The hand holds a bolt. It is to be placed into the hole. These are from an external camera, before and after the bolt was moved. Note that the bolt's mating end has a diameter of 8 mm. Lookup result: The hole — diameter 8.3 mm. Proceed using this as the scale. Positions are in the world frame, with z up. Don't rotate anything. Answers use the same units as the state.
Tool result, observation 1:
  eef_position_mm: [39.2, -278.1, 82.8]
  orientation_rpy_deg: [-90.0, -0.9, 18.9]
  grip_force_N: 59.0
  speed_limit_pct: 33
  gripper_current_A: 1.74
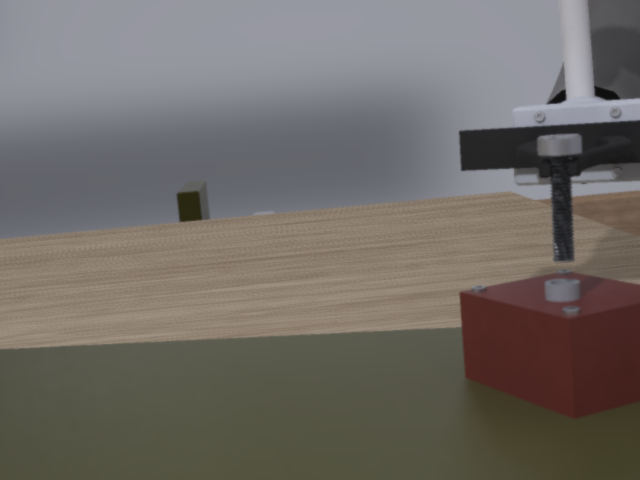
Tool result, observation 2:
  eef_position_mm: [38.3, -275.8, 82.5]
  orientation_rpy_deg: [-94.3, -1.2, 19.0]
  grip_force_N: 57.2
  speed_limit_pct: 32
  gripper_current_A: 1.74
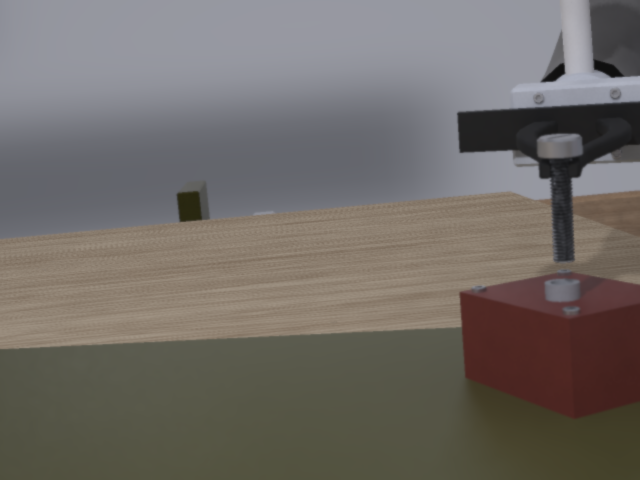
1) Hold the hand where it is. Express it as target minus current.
[0.0, 0.0, 0.0]
